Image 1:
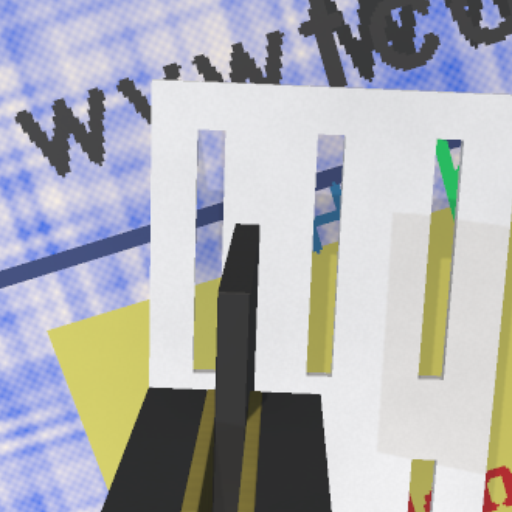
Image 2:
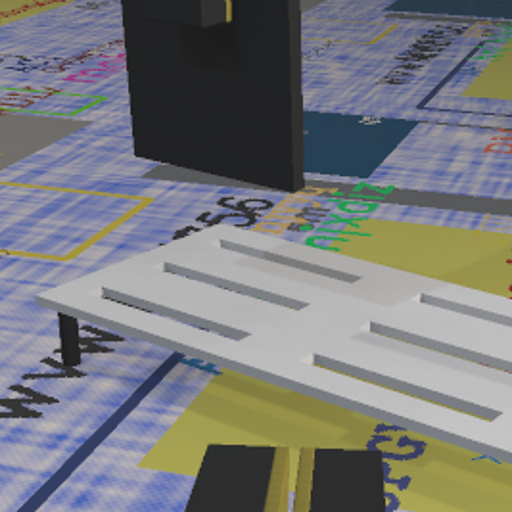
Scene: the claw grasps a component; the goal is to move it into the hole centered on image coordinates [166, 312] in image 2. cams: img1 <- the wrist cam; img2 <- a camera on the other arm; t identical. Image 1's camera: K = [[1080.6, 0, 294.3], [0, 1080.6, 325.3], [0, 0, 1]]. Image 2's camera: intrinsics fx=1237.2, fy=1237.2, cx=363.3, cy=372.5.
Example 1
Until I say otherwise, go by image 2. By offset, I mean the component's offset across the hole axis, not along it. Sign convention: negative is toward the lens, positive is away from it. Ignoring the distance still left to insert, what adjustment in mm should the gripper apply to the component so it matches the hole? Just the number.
2.1
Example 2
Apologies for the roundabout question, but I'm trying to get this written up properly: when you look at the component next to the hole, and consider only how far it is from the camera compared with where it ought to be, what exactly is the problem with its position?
It's too close to the camera
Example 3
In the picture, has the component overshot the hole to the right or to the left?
It has overshot to the right.
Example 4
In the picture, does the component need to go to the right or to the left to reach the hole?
It needs to go to the left.
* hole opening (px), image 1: (208, 255)
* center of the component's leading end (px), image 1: (243, 363)
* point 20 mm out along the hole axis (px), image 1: (205, 277)
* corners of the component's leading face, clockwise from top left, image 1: (235, 223), (260, 224), (250, 493), (227, 492)
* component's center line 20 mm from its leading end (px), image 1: (238, 401)
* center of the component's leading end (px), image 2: (216, 172)
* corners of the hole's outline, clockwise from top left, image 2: (86, 292), (101, 286), (252, 333), (237, 341)
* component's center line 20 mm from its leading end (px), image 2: (211, 89)
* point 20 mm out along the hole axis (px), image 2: (163, 237)
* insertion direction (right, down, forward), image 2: [-0.02, 0.90, 0.43]
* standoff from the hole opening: 36.9 mm
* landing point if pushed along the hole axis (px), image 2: (220, 314)
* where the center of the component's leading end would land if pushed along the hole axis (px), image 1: (243, 309)
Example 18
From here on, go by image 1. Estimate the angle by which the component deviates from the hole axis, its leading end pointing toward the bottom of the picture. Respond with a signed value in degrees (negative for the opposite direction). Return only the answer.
0
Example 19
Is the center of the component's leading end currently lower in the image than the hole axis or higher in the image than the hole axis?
lower
